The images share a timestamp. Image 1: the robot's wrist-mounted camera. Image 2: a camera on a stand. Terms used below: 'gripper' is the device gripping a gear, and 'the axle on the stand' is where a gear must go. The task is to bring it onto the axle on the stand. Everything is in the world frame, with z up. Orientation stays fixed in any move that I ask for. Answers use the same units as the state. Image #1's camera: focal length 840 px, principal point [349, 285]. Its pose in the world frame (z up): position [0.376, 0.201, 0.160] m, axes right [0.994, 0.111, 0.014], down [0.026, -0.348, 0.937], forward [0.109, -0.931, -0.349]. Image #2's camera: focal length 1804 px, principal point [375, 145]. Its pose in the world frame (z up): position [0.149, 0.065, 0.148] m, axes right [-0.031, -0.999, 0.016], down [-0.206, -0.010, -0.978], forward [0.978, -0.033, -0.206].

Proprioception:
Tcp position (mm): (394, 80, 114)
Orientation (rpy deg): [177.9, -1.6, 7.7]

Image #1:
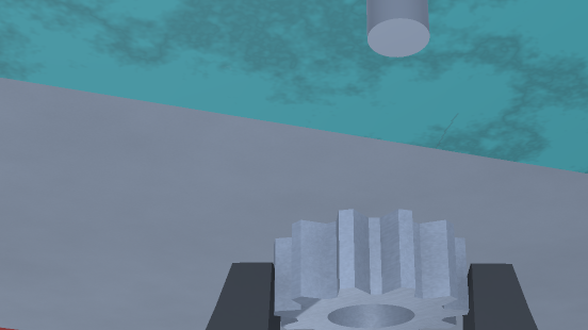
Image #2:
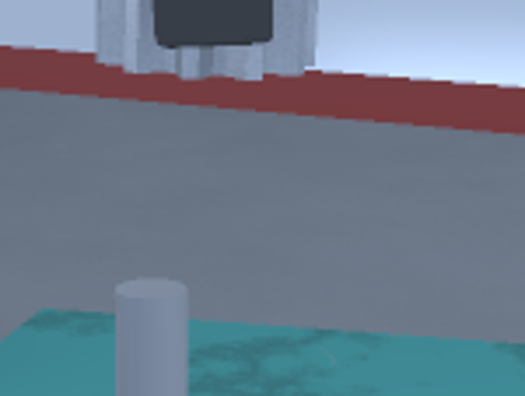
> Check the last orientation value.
[177.9, -1.6, 7.7]
